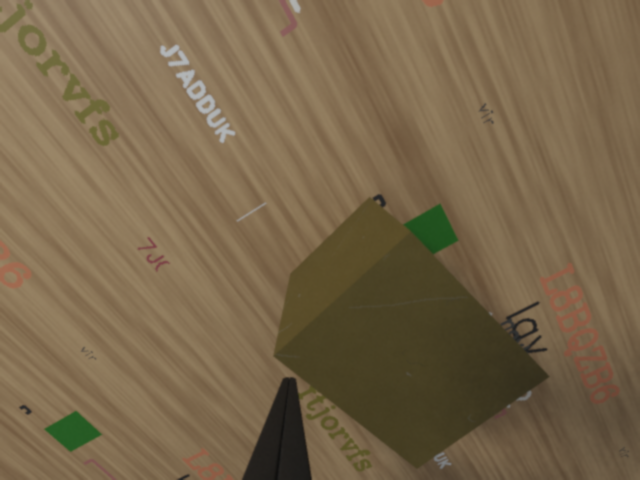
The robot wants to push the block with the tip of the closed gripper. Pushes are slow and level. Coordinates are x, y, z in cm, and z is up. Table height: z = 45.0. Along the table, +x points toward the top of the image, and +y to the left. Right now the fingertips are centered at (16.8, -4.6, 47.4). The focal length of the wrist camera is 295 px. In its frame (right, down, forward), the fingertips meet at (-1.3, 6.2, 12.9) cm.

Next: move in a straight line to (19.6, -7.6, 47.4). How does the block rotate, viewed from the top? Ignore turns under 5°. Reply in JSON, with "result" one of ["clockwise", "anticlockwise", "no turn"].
{"result": "no turn"}
